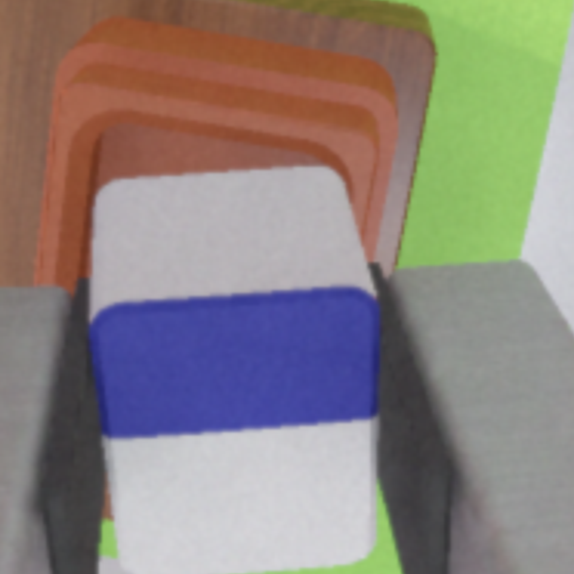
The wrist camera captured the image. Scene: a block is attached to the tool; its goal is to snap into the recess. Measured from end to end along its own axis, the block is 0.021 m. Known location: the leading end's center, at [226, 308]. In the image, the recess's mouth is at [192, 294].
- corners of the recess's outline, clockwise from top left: [92, 123], [338, 165], [286, 449], [60, 409]
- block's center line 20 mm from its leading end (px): [241, 443]
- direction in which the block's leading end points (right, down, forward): [-0.09, -0.41, 0.91]
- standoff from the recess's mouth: 5 mm
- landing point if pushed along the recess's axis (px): [231, 288]
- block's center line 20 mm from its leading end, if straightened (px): [202, 407]
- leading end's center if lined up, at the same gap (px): [186, 314]

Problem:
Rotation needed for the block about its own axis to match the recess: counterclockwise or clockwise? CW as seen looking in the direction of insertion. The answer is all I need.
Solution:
clockwise

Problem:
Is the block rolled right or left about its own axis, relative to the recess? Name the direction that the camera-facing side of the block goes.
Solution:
left

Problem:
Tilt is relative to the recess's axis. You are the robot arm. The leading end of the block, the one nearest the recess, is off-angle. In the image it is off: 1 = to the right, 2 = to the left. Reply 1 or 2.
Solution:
2

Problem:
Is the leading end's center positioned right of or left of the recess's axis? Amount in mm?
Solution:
right, 3 mm

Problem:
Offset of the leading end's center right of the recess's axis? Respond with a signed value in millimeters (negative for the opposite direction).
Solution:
+3

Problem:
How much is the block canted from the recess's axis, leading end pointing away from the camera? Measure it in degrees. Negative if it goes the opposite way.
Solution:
-8

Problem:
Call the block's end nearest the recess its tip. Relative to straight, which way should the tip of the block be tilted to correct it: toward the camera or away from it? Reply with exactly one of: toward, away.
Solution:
away

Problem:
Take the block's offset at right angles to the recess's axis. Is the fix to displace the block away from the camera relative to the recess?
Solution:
Yes

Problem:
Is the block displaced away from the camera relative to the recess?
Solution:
No
